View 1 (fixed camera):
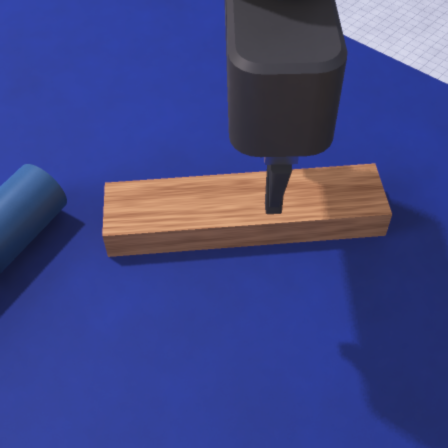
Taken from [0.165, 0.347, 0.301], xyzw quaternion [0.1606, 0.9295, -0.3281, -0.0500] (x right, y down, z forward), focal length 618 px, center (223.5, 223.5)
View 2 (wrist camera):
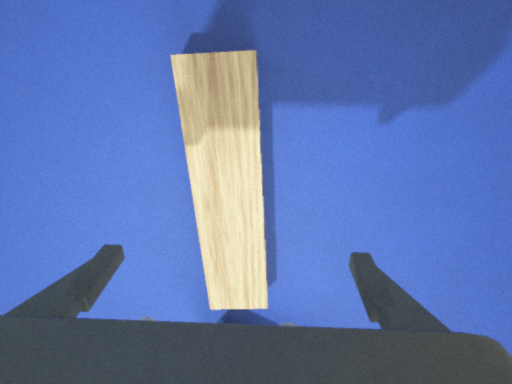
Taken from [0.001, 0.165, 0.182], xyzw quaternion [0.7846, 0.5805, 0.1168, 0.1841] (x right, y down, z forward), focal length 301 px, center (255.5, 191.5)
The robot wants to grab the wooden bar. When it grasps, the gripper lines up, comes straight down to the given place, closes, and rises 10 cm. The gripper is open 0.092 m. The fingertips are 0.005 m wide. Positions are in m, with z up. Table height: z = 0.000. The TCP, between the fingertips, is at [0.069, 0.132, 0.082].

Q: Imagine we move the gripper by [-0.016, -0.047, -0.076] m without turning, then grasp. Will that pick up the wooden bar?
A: No

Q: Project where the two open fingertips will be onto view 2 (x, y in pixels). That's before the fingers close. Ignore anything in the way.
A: [97, 178] and [240, 182]

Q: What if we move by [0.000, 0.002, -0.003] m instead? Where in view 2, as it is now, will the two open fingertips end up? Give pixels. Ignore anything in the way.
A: [131, 246] and [351, 253]

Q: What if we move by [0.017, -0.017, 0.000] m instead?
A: [107, 290] and [316, 297]

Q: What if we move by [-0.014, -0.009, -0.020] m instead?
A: [111, 206] and [313, 212]

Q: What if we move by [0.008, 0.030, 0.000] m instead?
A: [199, 251] and [428, 258]

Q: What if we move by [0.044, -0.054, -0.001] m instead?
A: [70, 344] and [254, 351]

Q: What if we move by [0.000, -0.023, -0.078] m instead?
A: [143, 187] and [283, 191]

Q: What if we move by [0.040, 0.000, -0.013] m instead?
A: [173, 299] and [357, 306]
